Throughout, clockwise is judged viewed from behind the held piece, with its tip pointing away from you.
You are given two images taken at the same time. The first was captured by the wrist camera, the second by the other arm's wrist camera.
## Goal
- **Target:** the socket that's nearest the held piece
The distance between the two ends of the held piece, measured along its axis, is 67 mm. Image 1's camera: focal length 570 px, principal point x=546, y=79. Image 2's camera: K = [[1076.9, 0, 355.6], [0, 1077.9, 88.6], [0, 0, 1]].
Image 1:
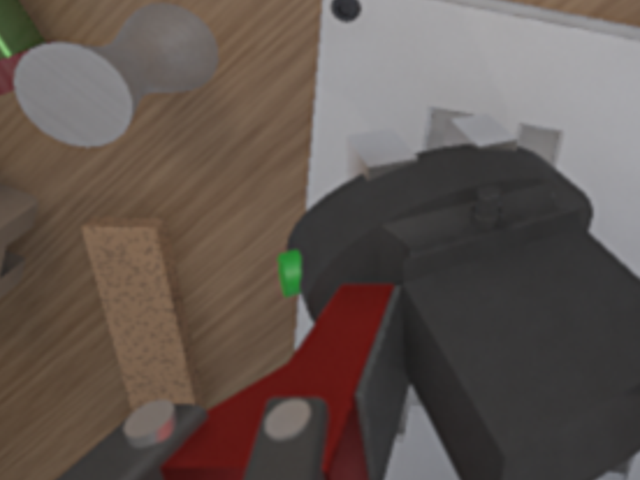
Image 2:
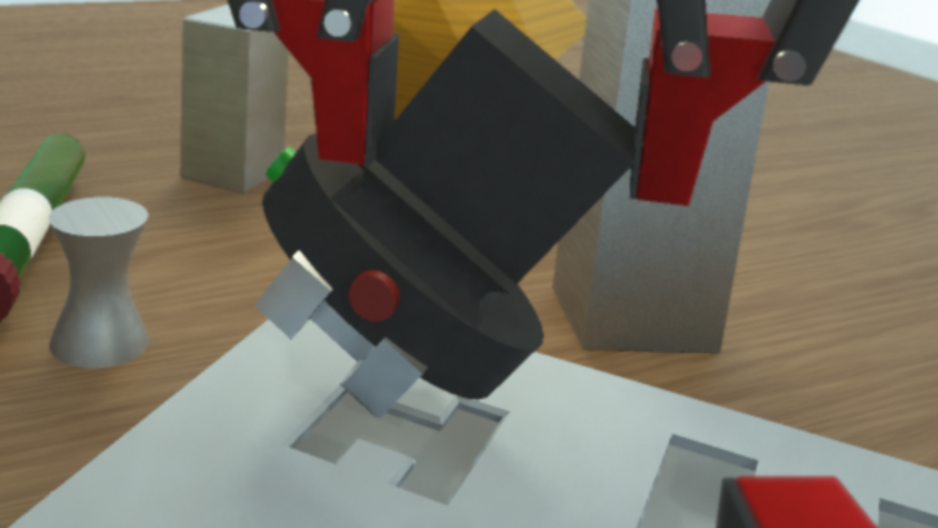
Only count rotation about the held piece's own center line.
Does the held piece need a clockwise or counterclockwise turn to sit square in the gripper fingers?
Counterclockwise
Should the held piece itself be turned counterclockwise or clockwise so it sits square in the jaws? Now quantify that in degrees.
8.5 degrees counterclockwise
